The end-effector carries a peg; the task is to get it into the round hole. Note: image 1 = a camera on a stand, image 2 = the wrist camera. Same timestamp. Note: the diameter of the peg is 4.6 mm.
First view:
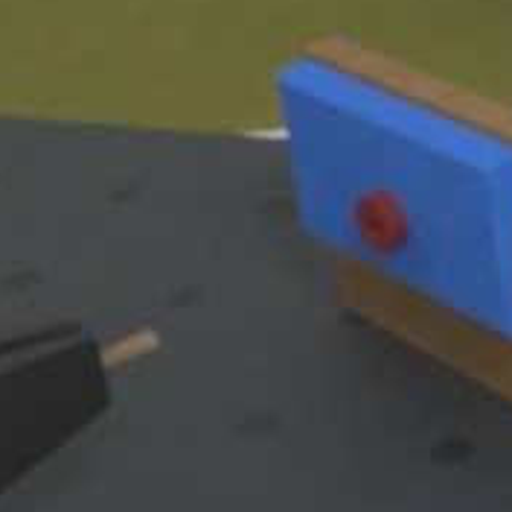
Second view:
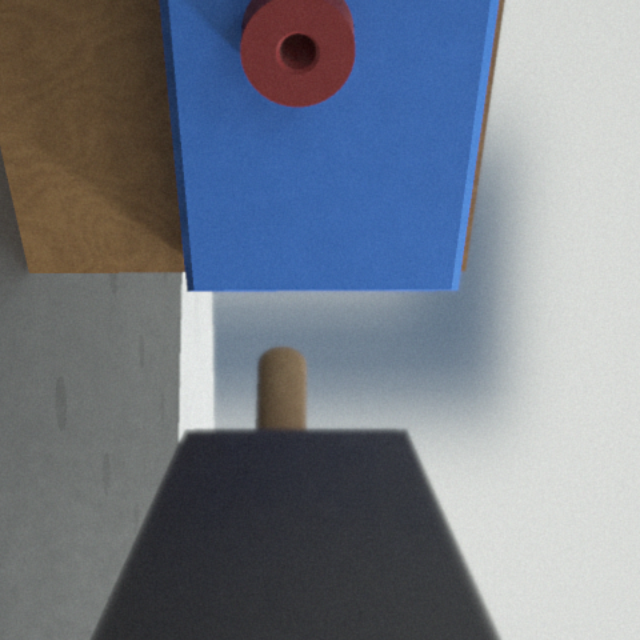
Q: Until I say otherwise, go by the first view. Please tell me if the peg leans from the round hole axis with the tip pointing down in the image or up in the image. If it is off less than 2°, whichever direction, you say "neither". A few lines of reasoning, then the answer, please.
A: Tip at (153,339)
10 mm back along its center line: (112,357)
If it were straight, that would be at (112,358)
The difference has a component of 0.6 px up in the image
At about 4.59 px/mm, that's 0.6 / 4.59 = 0.1 mm
Its rear end leans asin(0.1 / 10) = 1° that way, so its tip points down in the image
=> neither
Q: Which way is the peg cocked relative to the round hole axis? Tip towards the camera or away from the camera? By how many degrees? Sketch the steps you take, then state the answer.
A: If it were straight, the peg would be seen about 69° from end-on
It's seen about 71° from end-on
Its rear end leans 71 - 69 = 2° away from the camera, so its tip points towards the camera
=> 2° towards
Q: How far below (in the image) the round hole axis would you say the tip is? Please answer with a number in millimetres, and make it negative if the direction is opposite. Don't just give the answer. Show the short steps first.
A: Tip at (153,339), round hole at (372,226)
Gap along the axis ≈ 60.2 mm
Pushed straight in, it lands at (374,234)
Its miss has a component of 8.1 px down in the image
Scale that way ≈ 4.18 px/mm
Offset = 8.1 / 4.18 = 1.9 mm
=> 1.9
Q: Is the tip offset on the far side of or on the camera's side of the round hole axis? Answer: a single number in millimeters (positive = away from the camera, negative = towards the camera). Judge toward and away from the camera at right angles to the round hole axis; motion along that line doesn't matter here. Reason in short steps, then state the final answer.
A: The first view: tip at (153,339), round hole at (372,226)
The second view: tip at (281,365), round hole at (297,53)
Let g be the gap along the axis, d the offset away from the first view's camera, and s the offset downward in the first view
s ≈ 1.9 mm
In the first view it looks 53.6 mm out along the axis: 0.89 g + 0.46 d = 53.6
In the second view it looks 26.9 mm out along the axis: 0.44 g - 0.78 d + 0.45 s = 26.9
Solving: g = 60.0 mm, d = 0.5 mm
=> 0.5
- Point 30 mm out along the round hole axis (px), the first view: (266,276)
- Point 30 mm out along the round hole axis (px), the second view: (300,181)
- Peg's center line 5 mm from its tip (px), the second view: (281,400)
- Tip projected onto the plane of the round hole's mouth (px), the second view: (282,56)
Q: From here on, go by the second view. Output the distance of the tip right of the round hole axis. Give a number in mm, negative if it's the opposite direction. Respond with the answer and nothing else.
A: -2.0
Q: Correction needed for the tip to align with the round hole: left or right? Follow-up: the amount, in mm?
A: 2.0 mm right
